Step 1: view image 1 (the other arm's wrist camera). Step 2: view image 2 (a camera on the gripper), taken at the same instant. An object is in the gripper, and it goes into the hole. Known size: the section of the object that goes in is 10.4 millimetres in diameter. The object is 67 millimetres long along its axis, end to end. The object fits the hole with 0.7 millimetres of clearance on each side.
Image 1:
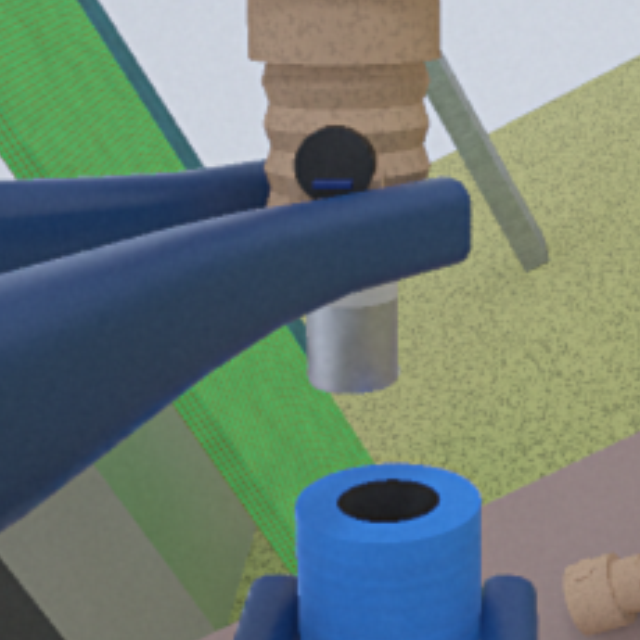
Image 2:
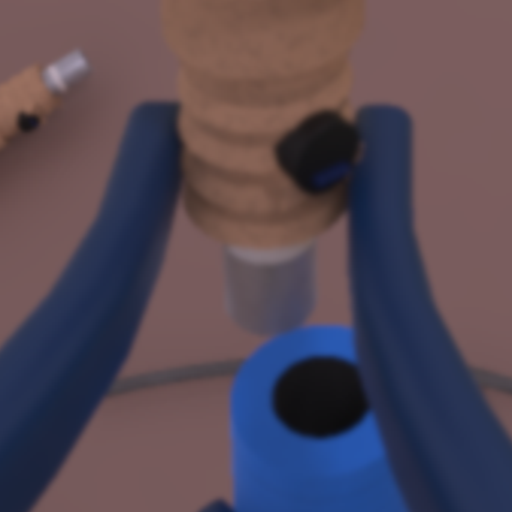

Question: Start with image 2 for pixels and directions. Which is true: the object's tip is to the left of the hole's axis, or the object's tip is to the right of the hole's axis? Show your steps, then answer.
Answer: Tip at [271, 301], hole at [322, 395]
Gap along the axis ≈ 13.2 mm
Pushed straight in, it lands at [273, 392]
Its miss has a component of 48.3 px to the left
Scale that way ≈ 8.72 px/mm
Offset = 48.3 / 8.72 = 5.5 mm
Answer: Left

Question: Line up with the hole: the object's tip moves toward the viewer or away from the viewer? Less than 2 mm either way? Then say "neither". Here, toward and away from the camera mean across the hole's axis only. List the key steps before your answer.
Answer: Image 2: tip at [271, 301], hole at [322, 395]
Image 1: tip at [353, 379], hole at [388, 500]
Let g be the gap along the axis, d the offset away from image 2's camera, and s the offset to the right in image 2
s ≈ -5.5 mm
In image 2 it looks 9.5 mm out along the axis: 0.68 g + 0.73 d + 0.02 s = 9.5
In image 1 it looks 13.7 mm out along the axis: 0.91 g + 0.32 d - 0.26 s = 13.7
Solving: g = 13.2 mm, d = 0.9 mm
Answer: neither

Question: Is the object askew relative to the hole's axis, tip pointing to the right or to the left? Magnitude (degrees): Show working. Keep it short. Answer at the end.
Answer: Tip at [271, 301]
30 mm back along its center line: [265, 74]
If it were straight, that would be at [265, 74]
The difference has a component of 0.0 px to the right
At about 9.61 px/mm, that's 0.0 / 9.61 = 0.0 mm
Its back end leans asin(0.0 / 30) = 0° that way
Answer: 0 degrees
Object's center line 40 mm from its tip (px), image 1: [344, 28]
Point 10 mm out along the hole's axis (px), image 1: [387, 417]
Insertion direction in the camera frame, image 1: [0.00, 0.98, 0.20]
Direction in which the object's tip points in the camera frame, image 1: [0.00, 0.98, 0.20]
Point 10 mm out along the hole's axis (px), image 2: [321, 327]
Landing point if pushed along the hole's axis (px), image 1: [356, 486]
